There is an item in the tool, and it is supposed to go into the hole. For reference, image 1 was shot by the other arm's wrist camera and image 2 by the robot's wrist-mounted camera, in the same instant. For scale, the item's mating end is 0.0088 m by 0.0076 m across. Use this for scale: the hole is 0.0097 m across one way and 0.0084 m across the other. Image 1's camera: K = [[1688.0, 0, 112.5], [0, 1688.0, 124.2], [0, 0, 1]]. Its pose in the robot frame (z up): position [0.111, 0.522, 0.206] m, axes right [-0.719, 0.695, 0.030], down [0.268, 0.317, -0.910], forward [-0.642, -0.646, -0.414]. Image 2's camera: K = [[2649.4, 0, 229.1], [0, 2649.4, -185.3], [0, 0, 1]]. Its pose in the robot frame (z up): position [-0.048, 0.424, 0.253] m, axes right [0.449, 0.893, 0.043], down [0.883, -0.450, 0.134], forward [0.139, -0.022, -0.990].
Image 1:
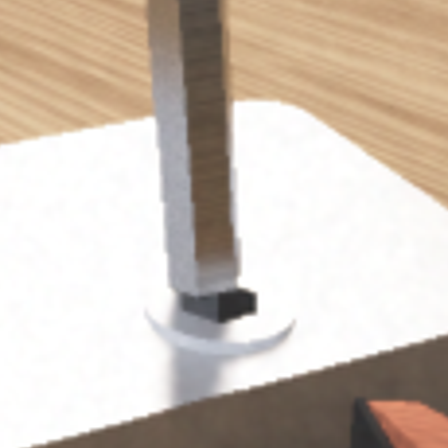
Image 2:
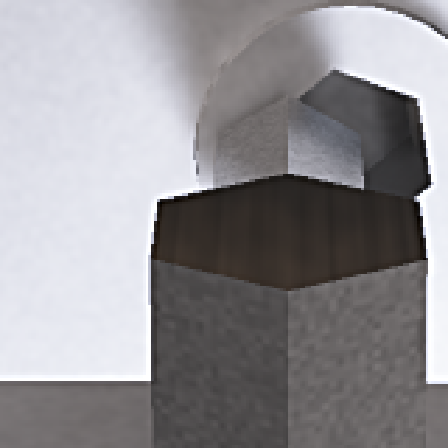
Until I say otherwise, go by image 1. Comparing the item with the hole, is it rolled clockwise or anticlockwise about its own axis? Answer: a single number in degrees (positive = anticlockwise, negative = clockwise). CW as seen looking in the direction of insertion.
-9
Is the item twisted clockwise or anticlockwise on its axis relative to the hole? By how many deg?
Clockwise, 9°
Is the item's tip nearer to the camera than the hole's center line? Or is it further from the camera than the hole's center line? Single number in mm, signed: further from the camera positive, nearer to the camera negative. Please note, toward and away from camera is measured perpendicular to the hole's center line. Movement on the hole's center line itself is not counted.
2.8
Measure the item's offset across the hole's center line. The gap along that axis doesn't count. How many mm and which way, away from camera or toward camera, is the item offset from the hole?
2.8 mm away from the camera.
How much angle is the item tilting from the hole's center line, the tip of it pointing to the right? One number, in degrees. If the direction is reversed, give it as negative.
6
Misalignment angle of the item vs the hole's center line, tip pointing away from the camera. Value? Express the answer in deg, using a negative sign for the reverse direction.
-1
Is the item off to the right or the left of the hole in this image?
The left
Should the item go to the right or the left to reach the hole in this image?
The right
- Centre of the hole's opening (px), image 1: (220, 300)
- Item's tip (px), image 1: (205, 282)
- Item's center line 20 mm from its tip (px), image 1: (194, 113)
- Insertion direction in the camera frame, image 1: [-0.03, 0.91, 0.41]
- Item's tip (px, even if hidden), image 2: (288, 169)
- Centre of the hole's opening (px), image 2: (348, 155)
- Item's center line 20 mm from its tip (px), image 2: (288, 323)
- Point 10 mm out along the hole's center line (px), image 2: (366, 207)
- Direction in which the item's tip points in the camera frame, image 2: [0.02, -0.23, 0.97]
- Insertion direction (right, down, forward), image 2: [-0.04, -0.13, 0.99]
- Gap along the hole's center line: 0.5 mm
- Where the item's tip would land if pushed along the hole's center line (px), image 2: (287, 166)
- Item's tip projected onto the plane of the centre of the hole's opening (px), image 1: (204, 286)
